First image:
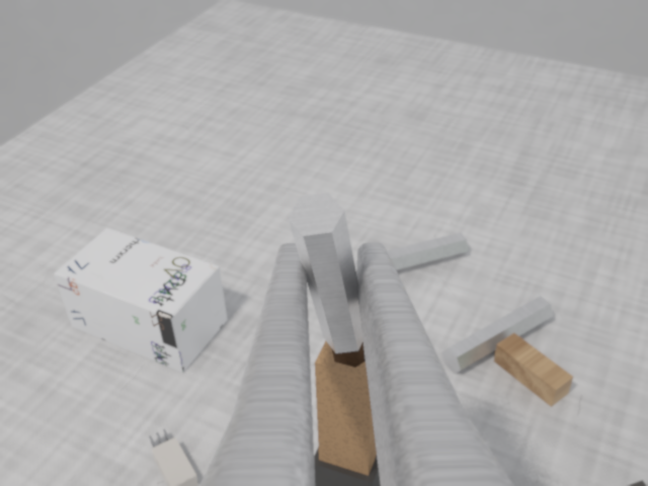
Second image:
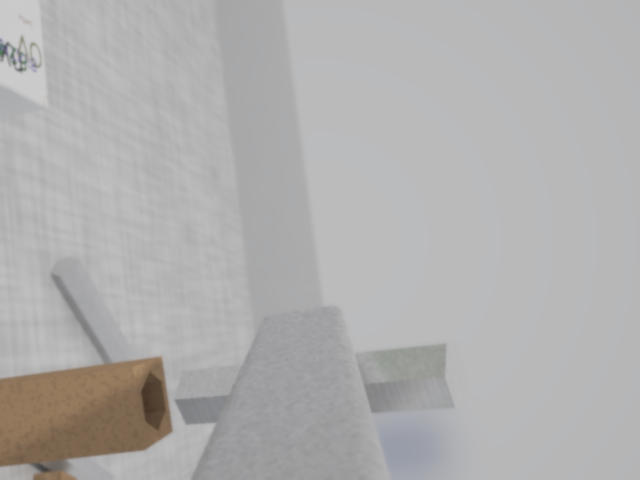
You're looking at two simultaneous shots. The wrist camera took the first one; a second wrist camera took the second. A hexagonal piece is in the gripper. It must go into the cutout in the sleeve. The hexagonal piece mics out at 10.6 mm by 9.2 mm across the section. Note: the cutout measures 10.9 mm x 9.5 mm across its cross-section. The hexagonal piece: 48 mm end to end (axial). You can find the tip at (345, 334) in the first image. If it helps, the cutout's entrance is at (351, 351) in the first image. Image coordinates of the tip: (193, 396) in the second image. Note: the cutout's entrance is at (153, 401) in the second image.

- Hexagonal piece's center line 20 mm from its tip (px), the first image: (335, 291)
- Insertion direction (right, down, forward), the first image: [0.02, 0.77, 0.64]
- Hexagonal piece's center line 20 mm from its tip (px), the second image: (290, 387)
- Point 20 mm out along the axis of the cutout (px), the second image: (258, 387)
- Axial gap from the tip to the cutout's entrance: 9 mm
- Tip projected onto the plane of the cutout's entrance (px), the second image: (146, 401)
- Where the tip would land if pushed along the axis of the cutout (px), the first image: (345, 359)

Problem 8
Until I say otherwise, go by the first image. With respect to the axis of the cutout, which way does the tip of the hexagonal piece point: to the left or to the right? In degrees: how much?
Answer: 6° right

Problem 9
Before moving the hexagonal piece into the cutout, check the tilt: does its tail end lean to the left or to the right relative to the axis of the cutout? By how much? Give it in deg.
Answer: 6° left

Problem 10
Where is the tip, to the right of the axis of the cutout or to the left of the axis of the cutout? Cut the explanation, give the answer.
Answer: Left

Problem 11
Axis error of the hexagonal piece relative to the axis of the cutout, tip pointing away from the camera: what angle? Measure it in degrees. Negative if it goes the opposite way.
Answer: 16

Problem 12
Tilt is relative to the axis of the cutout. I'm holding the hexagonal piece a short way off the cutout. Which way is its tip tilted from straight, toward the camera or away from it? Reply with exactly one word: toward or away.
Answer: away

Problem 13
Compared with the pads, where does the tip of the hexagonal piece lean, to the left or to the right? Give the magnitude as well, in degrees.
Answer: 10° right

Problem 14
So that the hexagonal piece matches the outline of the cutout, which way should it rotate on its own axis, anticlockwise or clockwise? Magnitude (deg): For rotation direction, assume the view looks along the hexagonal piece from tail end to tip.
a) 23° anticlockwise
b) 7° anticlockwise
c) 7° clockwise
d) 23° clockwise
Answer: d

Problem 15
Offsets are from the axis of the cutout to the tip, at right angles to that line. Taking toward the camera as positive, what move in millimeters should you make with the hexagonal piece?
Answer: -3 mm

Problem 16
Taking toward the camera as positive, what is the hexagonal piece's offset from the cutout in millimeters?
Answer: 3 mm
